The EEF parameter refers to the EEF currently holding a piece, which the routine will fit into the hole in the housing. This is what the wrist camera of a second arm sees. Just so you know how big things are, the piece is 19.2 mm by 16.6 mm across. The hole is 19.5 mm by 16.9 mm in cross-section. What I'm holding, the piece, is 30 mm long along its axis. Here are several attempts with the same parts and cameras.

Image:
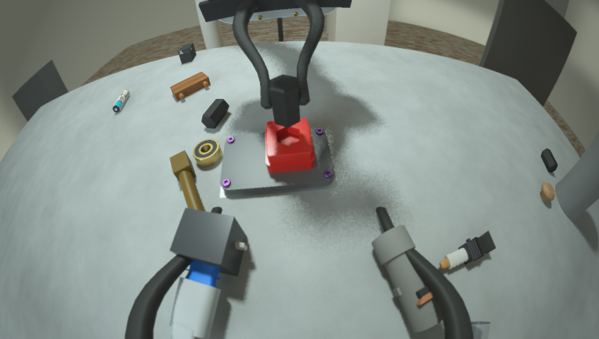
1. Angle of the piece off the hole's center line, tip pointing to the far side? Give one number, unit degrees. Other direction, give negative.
0
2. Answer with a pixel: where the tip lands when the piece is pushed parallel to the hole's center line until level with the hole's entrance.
(288,131)

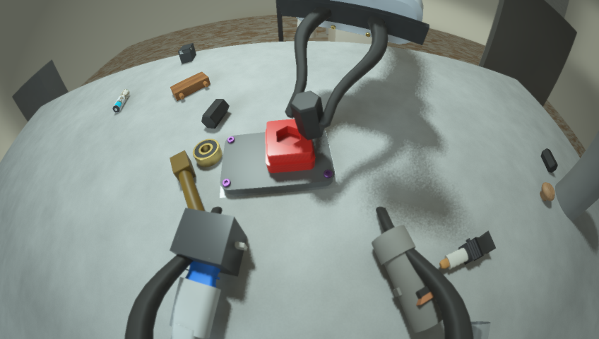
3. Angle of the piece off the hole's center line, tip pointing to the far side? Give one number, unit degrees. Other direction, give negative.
6
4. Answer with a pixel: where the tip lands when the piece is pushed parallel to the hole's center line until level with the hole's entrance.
(312,132)

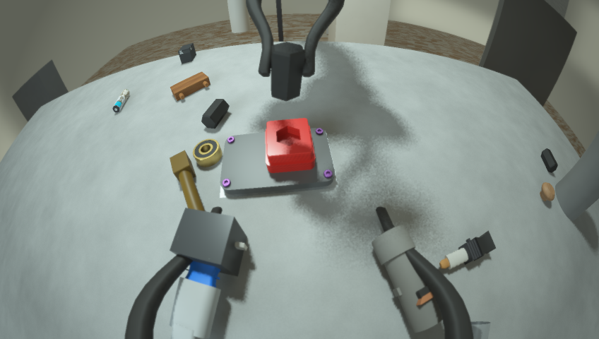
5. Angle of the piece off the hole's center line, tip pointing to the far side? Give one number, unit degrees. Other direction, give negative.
-1
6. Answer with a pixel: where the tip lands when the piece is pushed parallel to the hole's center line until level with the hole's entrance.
(287,131)

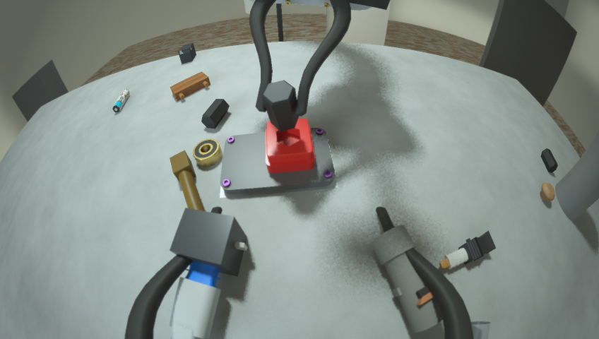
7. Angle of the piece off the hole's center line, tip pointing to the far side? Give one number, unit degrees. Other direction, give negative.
13
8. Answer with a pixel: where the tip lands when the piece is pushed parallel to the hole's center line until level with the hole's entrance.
(286,134)

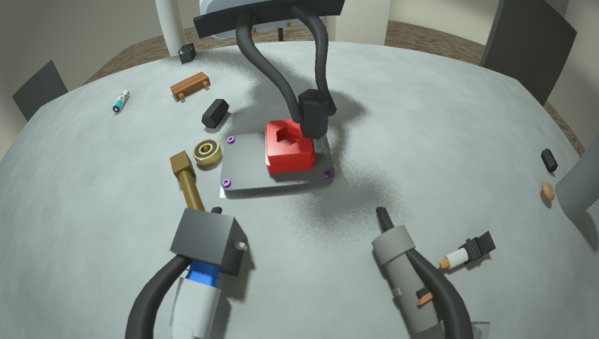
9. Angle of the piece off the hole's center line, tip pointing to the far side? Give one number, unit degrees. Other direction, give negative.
-5
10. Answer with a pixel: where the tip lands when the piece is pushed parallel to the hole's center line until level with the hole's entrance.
(313,134)

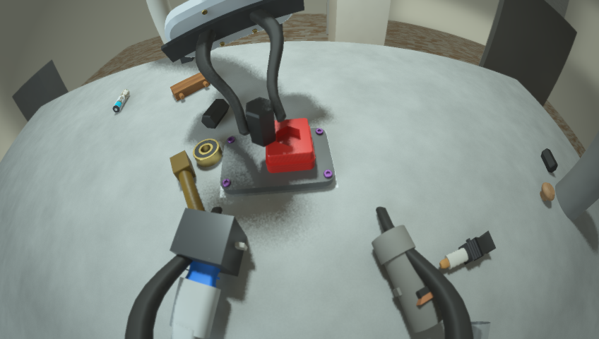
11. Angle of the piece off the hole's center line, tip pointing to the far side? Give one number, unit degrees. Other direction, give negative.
3
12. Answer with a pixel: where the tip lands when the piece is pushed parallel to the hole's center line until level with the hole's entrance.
(264,137)

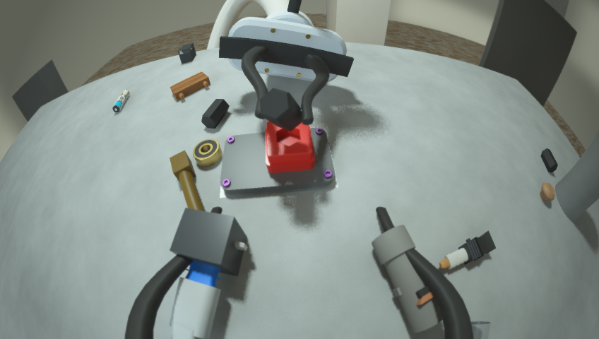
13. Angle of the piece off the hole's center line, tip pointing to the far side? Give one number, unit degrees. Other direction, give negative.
31
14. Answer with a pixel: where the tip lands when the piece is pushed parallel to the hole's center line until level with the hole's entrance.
(290,135)

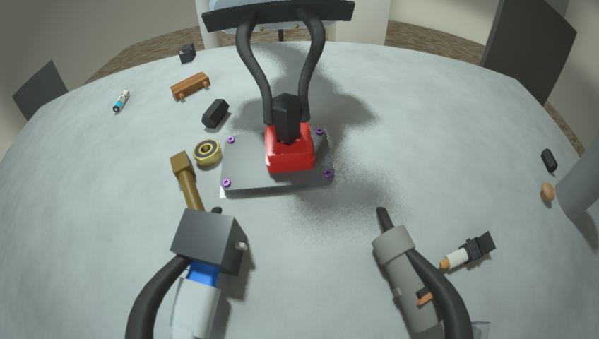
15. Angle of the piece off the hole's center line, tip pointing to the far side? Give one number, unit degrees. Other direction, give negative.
0
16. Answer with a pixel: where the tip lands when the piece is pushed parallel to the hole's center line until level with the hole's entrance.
(288,135)
